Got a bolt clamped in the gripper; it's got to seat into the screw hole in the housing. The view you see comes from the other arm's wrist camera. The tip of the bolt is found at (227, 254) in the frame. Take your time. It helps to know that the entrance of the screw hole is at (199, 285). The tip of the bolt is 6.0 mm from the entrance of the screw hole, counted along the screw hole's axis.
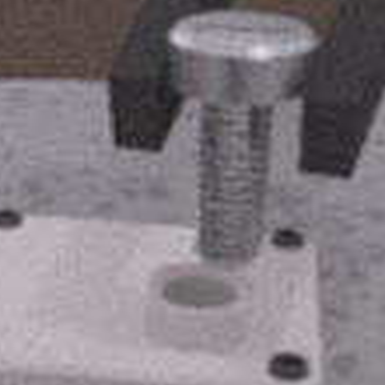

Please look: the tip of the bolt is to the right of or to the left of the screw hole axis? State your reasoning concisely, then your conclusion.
Tip at (227, 254), screw hole at (199, 285)
Gap along the axis ≈ 6.0 mm
Pushed straight in, it lands at (224, 285)
Its miss has a component of 25.6 px to the right
Scale that way ≈ 5.87 px/mm
Offset = 25.6 / 5.87 = 4.4 mm
=> right
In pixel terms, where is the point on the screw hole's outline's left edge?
(159, 282)
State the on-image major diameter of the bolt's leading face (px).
68
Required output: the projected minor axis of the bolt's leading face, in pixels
29
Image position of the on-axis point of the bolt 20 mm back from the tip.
(235, 143)
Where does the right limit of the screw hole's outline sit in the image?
(238, 288)
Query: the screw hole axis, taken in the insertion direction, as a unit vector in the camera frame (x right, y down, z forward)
[0.00, 0.89, 0.45]
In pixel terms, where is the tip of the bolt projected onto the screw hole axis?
(201, 254)
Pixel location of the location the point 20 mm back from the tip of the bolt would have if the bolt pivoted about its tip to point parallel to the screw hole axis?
(235, 143)
